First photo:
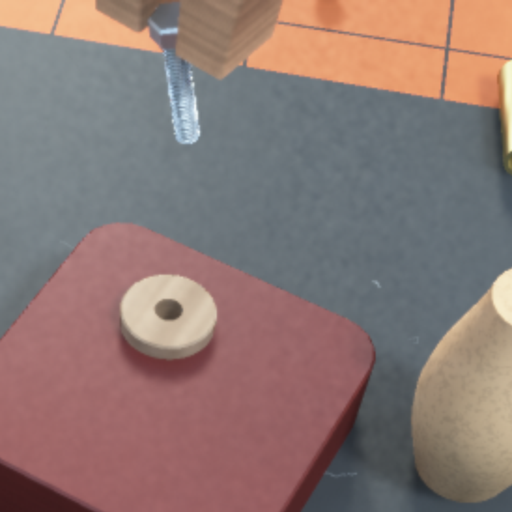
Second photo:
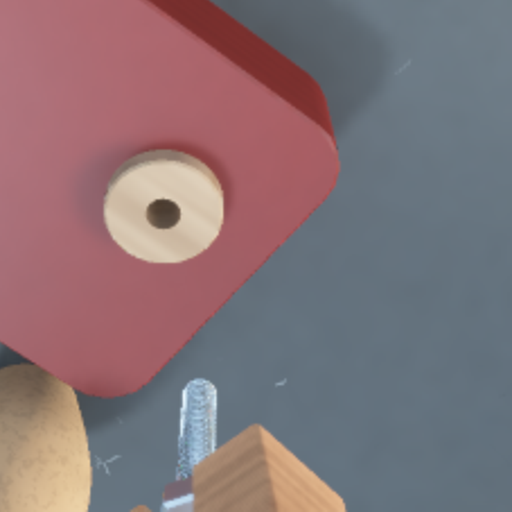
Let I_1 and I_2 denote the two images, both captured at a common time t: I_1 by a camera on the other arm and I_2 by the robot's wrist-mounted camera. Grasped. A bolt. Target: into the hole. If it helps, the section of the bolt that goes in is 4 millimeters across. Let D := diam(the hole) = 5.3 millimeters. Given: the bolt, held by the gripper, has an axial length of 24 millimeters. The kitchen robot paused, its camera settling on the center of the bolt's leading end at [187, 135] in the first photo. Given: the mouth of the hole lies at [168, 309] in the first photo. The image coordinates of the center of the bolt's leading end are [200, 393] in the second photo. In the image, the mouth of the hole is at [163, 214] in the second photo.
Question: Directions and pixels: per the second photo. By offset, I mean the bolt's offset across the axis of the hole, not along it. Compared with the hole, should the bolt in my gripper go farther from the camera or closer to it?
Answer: It should go closer to the camera.
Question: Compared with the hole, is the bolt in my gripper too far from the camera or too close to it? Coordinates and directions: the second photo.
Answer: It's too far from the camera.
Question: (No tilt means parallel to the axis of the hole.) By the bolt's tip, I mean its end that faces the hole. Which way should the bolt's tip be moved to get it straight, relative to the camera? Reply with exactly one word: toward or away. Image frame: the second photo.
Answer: toward
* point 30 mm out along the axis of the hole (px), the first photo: [182, 187]
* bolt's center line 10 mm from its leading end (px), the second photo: [197, 442]
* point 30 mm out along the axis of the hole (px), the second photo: [155, 350]
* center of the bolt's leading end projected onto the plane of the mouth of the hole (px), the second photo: [200, 221]
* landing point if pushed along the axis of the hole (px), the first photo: [170, 286]
